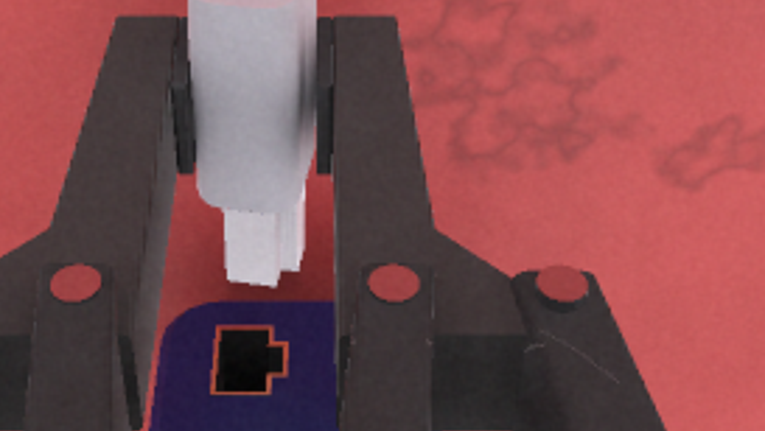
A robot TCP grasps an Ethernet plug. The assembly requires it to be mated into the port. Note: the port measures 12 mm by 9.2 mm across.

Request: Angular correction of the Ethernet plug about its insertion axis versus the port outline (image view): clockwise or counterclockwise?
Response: counterclockwise
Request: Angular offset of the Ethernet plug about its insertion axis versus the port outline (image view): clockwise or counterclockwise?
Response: clockwise
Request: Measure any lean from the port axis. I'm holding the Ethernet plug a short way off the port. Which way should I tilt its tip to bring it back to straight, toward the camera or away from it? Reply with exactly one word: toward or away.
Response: toward
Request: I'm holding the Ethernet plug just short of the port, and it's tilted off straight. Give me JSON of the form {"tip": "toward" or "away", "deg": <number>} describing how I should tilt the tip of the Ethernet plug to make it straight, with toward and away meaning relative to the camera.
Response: {"tip": "toward", "deg": 2}
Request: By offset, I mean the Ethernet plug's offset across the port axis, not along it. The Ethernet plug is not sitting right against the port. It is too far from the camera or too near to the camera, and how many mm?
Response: Too far from the camera, by 2.8 mm.
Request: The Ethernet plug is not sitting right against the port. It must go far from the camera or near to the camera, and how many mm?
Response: Near to the camera, by 2.8 mm.
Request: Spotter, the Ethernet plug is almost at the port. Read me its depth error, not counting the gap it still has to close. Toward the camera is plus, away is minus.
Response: -2.8 mm
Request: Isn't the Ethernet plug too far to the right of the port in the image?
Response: Yes
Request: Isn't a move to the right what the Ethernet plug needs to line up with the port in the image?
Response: No
